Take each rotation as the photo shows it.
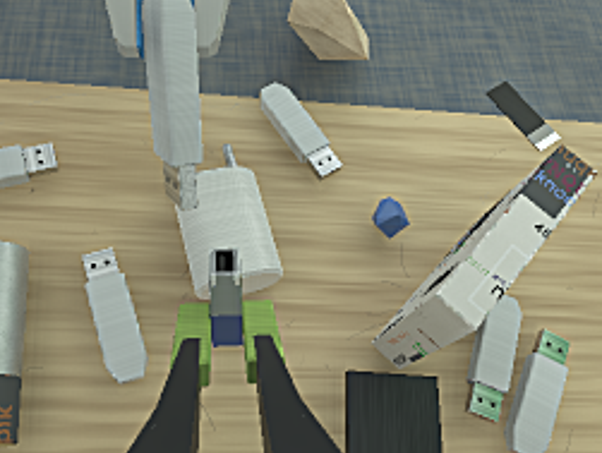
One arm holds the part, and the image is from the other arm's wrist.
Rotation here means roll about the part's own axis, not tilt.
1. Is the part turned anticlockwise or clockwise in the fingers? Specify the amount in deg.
24° anticlockwise

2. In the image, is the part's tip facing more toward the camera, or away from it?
Away
